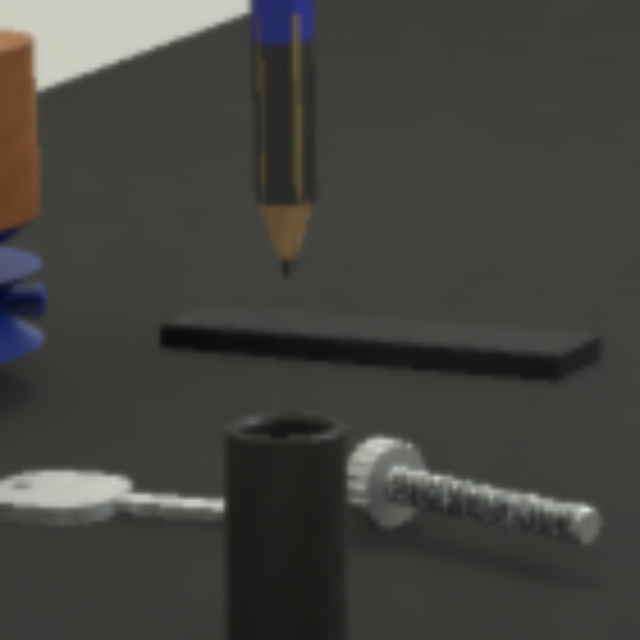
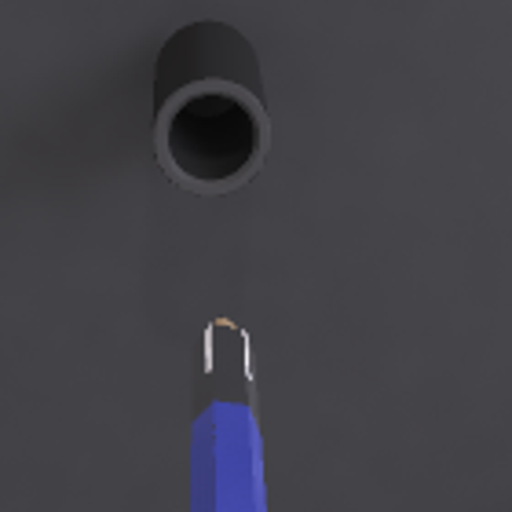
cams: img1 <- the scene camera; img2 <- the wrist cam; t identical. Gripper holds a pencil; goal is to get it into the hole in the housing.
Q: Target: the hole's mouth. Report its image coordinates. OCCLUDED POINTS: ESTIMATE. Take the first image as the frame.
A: (285, 426)

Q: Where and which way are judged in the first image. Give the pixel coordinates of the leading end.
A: (287, 276)

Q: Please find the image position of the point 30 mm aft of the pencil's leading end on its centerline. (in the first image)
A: (282, 52)

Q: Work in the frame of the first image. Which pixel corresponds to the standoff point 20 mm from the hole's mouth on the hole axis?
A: (283, 287)

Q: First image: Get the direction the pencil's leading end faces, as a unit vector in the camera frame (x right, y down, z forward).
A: [0.09, 0.95, 0.30]

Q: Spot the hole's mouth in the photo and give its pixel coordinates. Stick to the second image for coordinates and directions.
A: (211, 140)

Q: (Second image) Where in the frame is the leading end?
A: (221, 318)

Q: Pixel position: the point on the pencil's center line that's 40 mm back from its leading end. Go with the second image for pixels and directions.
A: (227, 465)

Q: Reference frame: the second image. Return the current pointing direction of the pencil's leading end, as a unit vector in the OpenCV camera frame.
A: [0.03, -0.54, 0.84]

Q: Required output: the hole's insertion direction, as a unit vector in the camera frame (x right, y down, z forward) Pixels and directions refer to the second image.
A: [0.02, -0.54, 0.84]

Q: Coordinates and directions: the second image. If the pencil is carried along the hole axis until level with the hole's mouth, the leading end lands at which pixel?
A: (217, 250)

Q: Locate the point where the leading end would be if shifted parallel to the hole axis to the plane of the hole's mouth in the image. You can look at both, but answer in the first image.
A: (289, 454)

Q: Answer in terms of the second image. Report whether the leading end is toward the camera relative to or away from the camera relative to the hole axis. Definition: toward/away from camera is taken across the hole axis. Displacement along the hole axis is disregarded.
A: Away

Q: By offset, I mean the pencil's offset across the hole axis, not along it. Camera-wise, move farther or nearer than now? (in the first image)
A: Farther
